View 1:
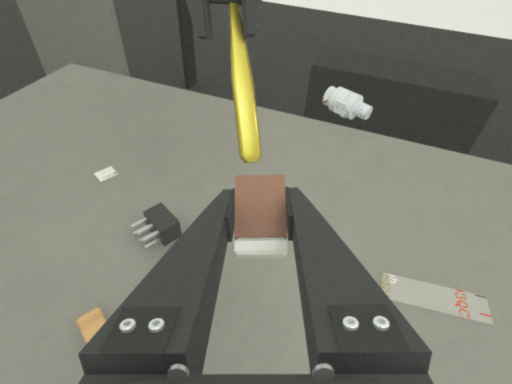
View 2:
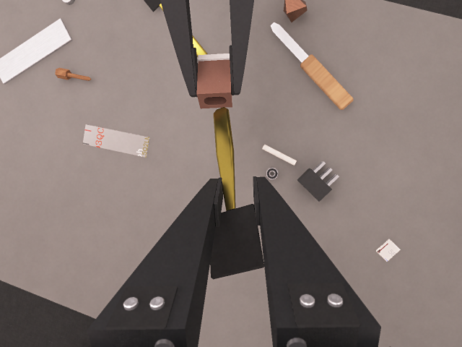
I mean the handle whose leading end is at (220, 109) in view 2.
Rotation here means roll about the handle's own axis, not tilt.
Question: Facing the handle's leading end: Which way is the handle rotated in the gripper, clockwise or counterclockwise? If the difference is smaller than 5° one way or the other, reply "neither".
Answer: clockwise

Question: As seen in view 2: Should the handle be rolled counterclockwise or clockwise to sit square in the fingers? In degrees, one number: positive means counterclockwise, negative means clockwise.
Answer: -17

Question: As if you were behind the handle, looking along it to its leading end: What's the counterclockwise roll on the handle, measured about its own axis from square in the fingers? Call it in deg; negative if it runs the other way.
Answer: 17

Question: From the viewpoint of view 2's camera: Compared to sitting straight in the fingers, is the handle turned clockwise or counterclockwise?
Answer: counterclockwise
